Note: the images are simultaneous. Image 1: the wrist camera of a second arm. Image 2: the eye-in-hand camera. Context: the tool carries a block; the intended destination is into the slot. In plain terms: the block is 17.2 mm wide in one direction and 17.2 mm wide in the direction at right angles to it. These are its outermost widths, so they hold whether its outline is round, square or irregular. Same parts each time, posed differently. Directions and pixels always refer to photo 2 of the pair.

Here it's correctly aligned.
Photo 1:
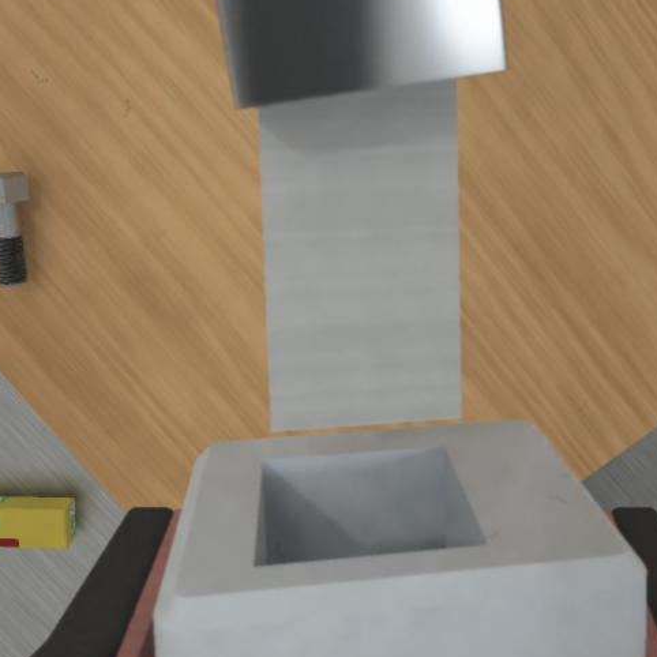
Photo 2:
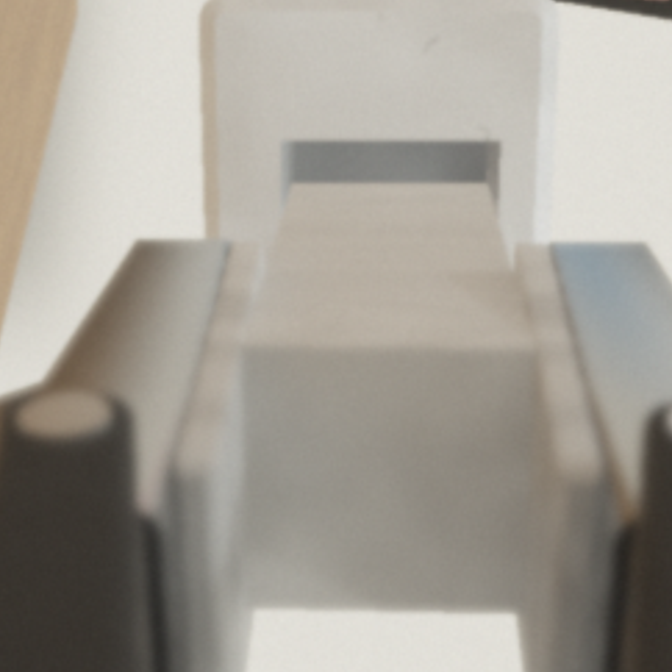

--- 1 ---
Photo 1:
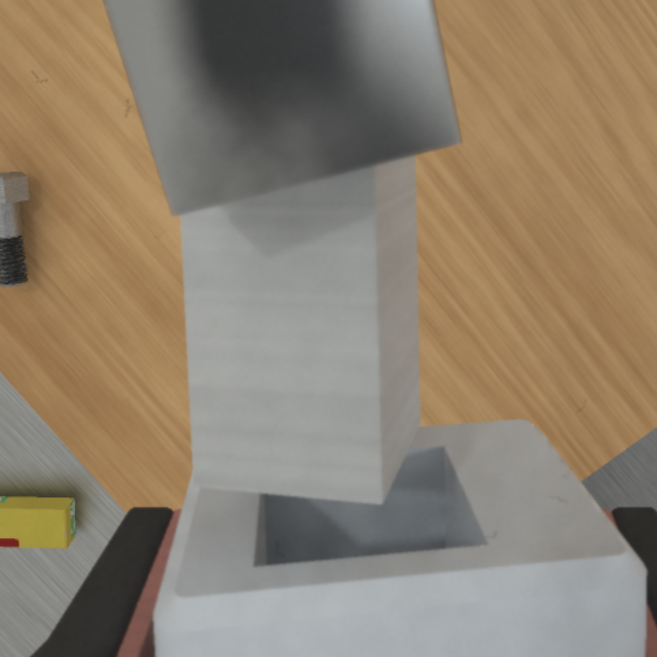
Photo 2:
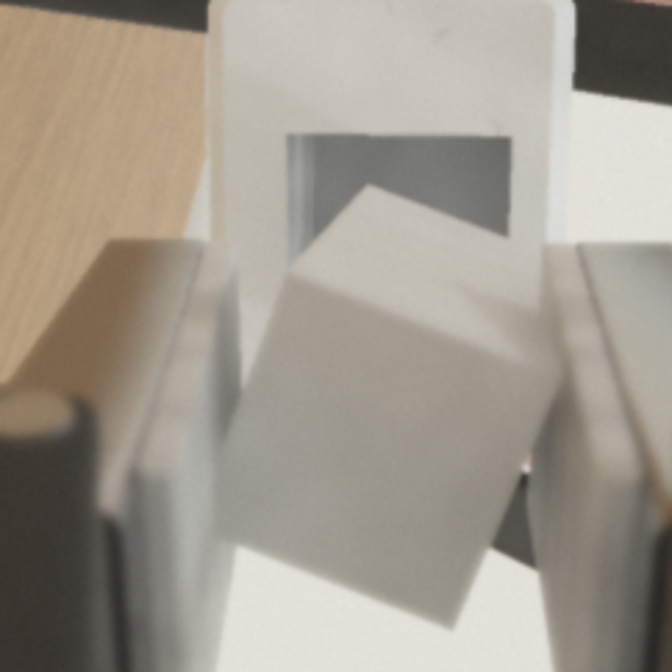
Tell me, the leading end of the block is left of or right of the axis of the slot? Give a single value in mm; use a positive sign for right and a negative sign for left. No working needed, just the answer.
3.0

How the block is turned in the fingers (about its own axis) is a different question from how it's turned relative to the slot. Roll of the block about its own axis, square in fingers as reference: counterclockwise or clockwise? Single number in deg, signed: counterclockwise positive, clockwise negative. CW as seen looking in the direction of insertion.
-20.2

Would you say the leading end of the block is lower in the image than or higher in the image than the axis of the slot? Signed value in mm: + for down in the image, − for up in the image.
4.6

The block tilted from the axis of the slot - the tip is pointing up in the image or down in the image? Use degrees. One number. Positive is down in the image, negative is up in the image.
0.1

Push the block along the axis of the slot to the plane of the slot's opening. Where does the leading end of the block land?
(427, 295)

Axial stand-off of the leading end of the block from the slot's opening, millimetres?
6.6 mm

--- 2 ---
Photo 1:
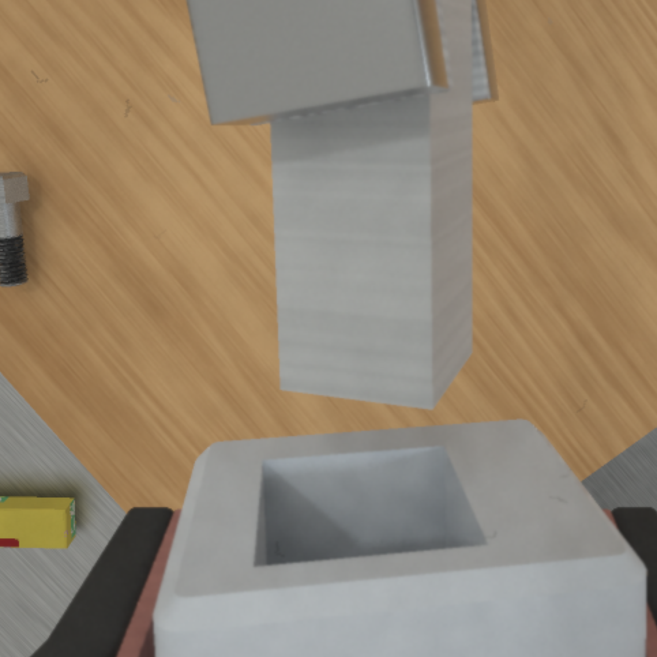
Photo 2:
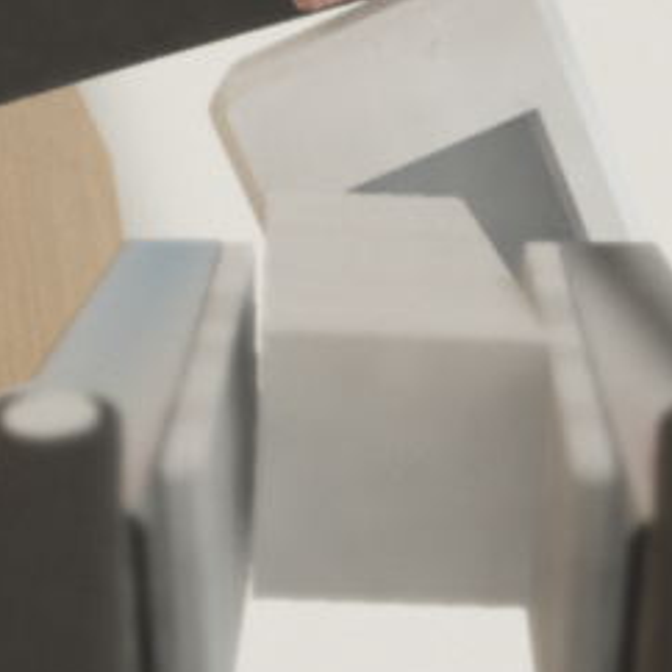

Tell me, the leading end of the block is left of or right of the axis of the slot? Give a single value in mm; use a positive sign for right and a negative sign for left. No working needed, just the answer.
-11.3

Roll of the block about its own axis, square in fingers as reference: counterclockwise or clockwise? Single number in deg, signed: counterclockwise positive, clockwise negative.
-2.8

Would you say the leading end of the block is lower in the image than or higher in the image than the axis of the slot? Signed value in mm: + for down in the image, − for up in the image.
1.3

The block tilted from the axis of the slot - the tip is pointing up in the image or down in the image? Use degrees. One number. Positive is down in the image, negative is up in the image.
1.0

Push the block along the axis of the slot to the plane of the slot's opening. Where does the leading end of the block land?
(357, 264)

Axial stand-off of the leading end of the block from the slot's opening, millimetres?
9.5 mm

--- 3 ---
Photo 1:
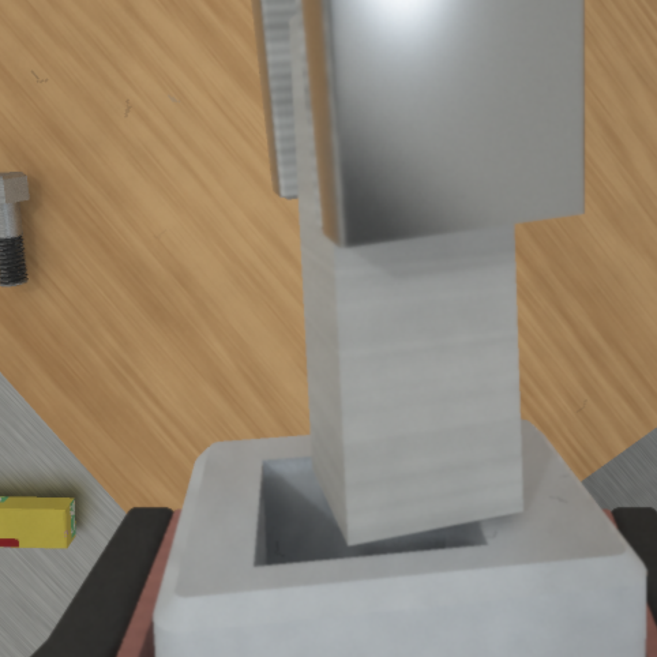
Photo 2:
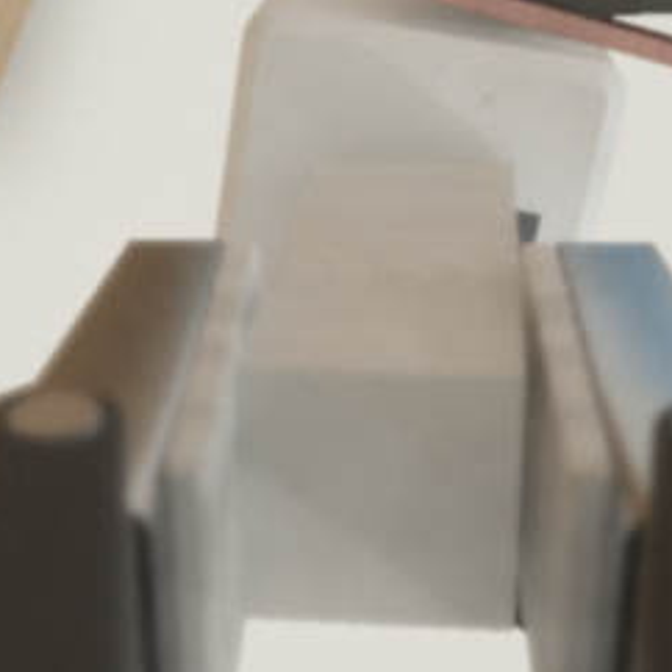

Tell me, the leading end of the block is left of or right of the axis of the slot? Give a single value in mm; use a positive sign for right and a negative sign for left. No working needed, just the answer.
0.6

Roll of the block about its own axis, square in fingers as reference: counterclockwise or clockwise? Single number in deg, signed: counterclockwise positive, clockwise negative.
0.1

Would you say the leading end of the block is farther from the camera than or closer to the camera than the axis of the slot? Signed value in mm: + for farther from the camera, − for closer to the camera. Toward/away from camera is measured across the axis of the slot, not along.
-4.9

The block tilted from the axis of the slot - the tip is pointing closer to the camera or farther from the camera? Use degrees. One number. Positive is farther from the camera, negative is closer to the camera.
-0.7

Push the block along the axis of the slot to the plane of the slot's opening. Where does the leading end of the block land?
(412, 252)

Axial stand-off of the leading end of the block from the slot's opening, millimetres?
0.5 mm

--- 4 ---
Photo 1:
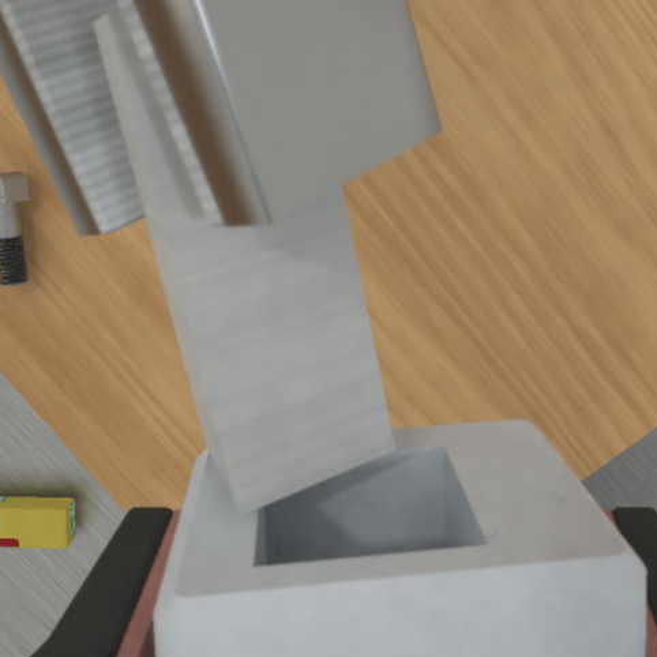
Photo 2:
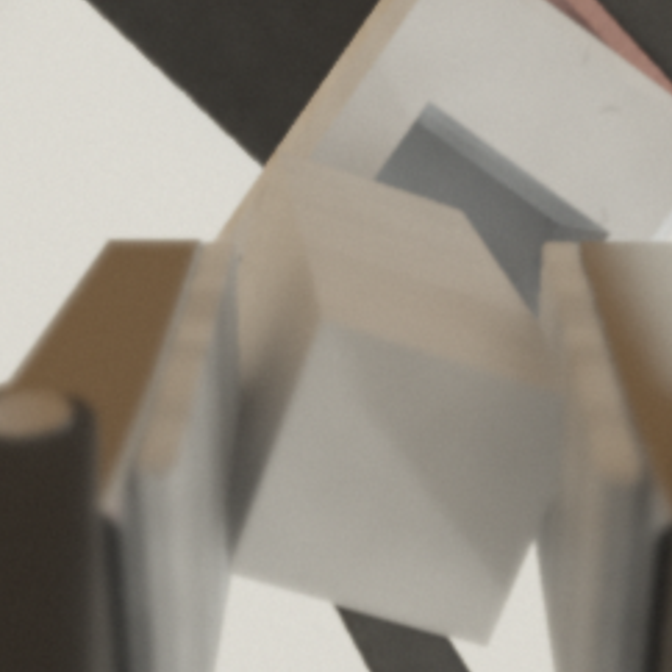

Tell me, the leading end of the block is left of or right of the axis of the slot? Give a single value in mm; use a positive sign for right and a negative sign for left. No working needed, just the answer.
-11.0

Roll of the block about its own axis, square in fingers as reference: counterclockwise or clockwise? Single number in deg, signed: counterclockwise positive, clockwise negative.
-19.9

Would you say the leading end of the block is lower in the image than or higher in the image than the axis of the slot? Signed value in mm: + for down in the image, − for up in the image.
0.5

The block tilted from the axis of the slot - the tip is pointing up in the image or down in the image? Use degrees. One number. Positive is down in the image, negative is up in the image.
-11.9

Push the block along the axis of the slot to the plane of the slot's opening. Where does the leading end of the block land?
(335, 267)

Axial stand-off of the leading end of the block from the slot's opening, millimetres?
2.3 mm

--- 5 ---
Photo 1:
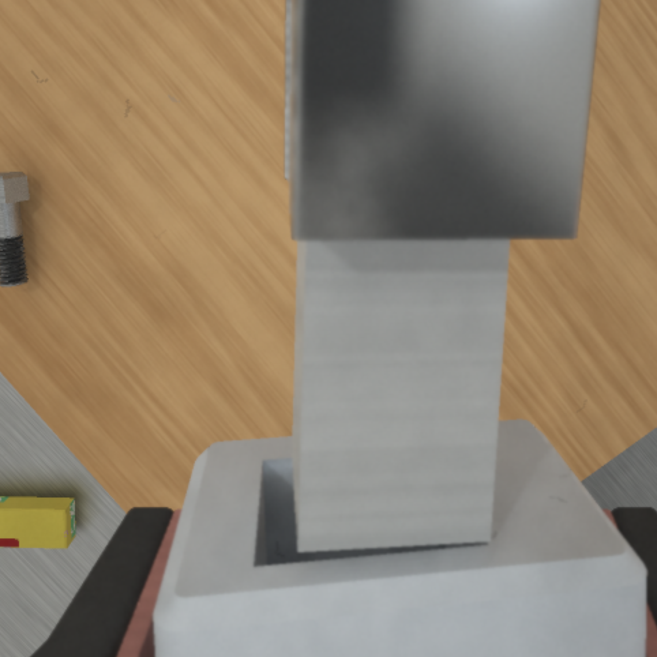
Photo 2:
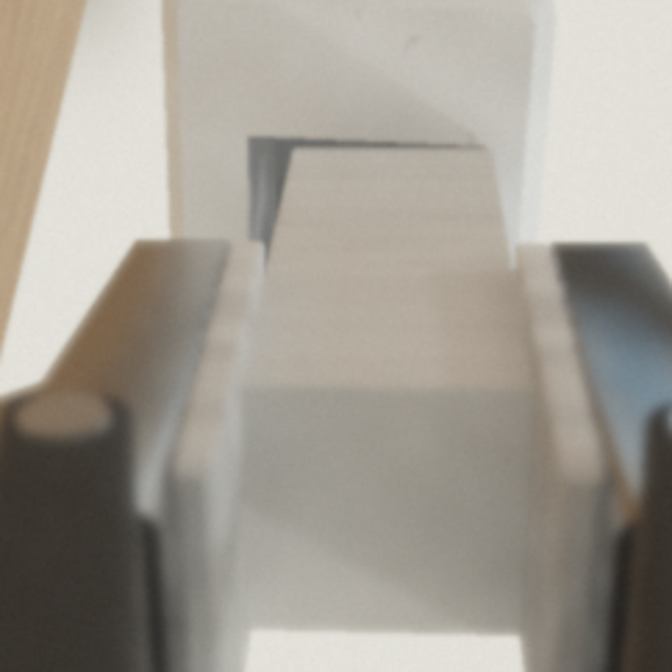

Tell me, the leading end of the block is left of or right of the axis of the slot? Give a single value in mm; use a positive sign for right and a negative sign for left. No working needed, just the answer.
2.4

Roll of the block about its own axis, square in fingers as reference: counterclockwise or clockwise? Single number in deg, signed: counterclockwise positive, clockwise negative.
0.2

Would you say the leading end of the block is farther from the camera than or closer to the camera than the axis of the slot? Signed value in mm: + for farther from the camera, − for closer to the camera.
-2.1

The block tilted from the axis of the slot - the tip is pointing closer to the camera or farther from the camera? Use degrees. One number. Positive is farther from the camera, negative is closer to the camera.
3.7

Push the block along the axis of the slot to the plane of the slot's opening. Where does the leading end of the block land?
(392, 234)

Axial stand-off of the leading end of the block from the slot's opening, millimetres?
1.6 mm
